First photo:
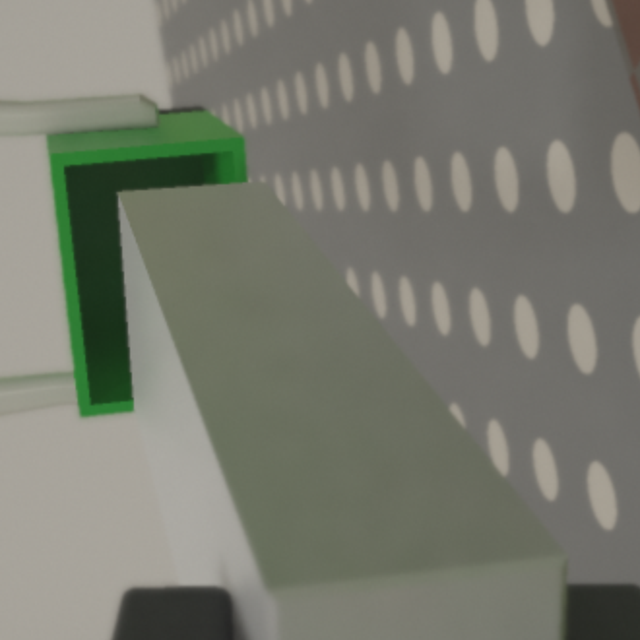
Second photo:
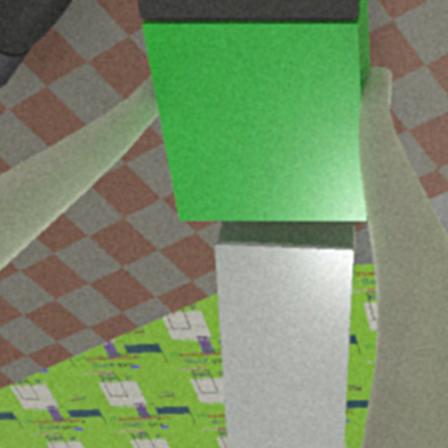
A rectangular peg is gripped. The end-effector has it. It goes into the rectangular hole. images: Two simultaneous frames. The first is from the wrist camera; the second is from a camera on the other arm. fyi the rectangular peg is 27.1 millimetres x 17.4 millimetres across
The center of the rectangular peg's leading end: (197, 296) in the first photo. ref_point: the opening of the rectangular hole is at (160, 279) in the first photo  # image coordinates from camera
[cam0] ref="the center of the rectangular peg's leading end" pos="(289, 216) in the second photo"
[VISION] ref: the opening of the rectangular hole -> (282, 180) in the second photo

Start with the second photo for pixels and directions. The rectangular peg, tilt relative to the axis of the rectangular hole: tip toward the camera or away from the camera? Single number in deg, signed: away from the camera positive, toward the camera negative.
-2
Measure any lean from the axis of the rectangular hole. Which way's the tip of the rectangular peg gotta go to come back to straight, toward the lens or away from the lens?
Away
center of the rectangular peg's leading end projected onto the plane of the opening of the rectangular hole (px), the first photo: (187, 278)
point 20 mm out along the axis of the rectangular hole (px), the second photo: (290, 258)
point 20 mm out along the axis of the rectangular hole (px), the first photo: (175, 312)
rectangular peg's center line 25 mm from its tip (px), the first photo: (227, 360)
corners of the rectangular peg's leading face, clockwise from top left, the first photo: (121, 194), (260, 184), (269, 391), (137, 404)
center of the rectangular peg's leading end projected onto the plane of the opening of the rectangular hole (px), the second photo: (284, 169)
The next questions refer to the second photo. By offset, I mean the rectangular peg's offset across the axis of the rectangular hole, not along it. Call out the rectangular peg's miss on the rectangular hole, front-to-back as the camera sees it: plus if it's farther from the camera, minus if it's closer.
+3.4 mm
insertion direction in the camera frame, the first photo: [-0.18, -0.28, 0.95]
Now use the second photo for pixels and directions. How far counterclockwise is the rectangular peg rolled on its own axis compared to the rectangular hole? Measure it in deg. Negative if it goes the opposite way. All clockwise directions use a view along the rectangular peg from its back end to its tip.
-1
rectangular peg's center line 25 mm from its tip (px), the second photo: (289, 303)
